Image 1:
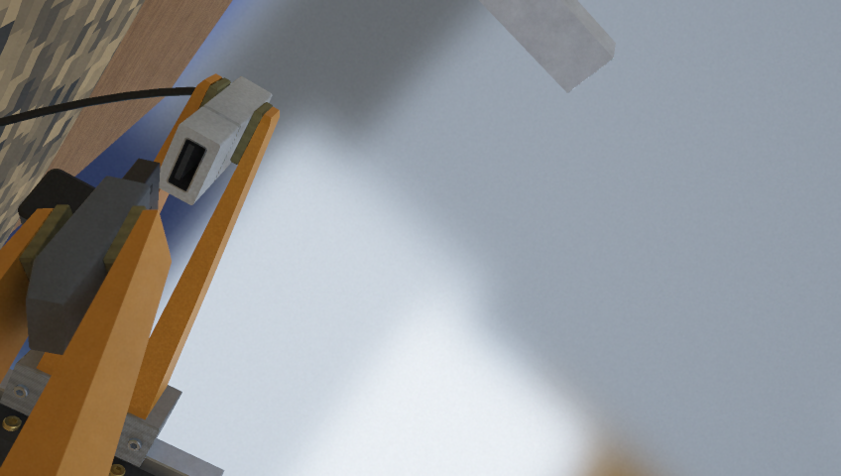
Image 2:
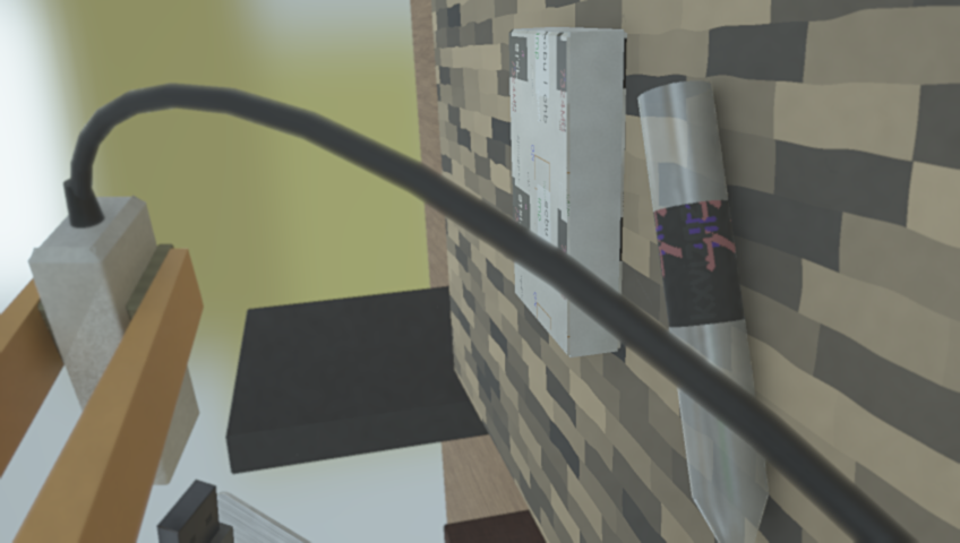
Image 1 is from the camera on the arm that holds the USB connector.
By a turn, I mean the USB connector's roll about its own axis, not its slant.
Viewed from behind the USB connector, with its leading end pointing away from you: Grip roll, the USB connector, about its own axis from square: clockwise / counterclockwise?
Clockwise

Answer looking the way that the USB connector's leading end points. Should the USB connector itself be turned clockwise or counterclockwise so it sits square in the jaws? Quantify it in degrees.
Counterclockwise, 13°
